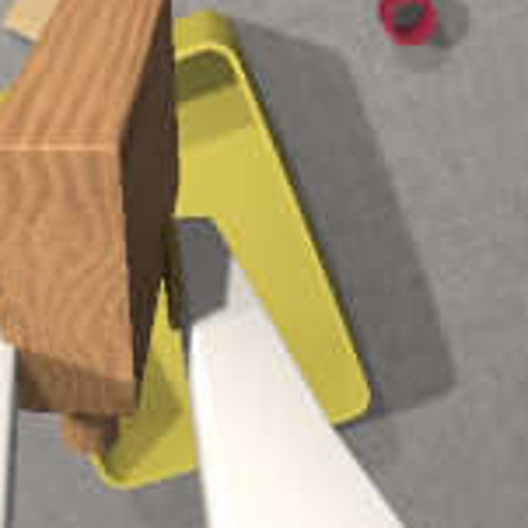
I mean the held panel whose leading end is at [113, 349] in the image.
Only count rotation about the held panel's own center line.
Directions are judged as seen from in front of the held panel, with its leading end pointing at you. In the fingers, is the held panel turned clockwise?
no
